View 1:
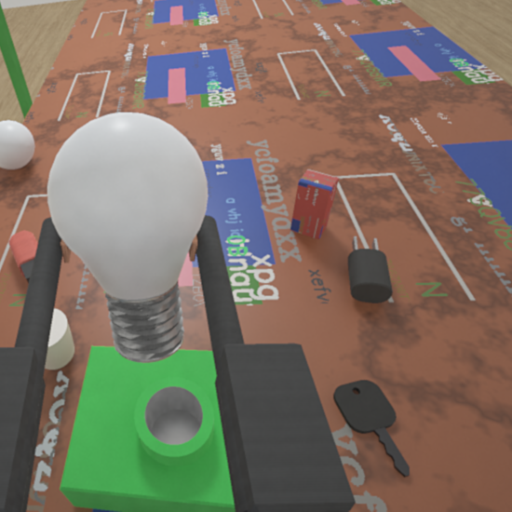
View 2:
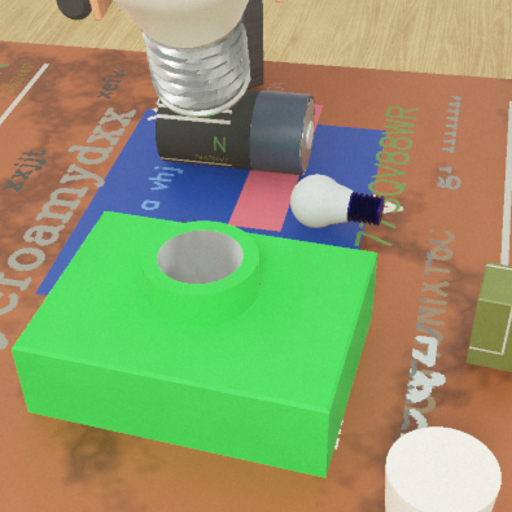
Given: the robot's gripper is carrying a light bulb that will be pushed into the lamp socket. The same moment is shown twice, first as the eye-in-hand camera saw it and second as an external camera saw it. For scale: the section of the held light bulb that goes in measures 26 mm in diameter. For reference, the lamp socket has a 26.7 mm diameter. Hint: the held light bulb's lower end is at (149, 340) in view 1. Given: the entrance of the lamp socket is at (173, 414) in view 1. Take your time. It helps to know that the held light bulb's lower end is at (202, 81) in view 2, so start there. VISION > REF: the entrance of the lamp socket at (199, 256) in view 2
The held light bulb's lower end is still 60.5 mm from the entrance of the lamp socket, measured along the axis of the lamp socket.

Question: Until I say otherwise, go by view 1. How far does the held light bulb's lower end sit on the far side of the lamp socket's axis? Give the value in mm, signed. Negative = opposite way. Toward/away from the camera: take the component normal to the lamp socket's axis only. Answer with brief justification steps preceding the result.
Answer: View 1: lower end at (149, 340), lamp socket at (173, 414)
View 2: lower end at (202, 81), lamp socket at (199, 256)
Let g be the gap along the axis, d the offset away from view 1's camera, and s the offset to the right in view 1
s ≈ -4.3 mm
In view 1 it looks 25.3 mm out along the axis: 0.39 g + 0.92 d + 0.02 s = 25.3
In view 2 it looks 45.8 mm out along the axis: 0.78 g - 0.62 d + 0.08 s = 45.8
Solving: g = 60.7 mm, d = 1.9 mm
Answer: 1.9
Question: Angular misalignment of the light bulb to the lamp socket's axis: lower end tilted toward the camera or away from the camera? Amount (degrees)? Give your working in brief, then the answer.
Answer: If it were straight, the light bulb would be seen about 32° from end-on
It's seen about 52° from end-on
Its top leans 52 - 32 = 20° away from the camera, so its lower end points toward the camera
Answer: Toward, 20 degrees
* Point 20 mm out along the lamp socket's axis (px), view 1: (170, 394)
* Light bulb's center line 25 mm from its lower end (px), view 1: (140, 281)
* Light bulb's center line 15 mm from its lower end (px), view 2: (195, 40)
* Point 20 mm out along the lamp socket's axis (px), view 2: (195, 203)
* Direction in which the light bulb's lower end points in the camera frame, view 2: [0.11, 0.47, 0.88]
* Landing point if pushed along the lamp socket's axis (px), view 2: (213, 260)
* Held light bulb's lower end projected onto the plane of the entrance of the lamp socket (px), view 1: (163, 411)
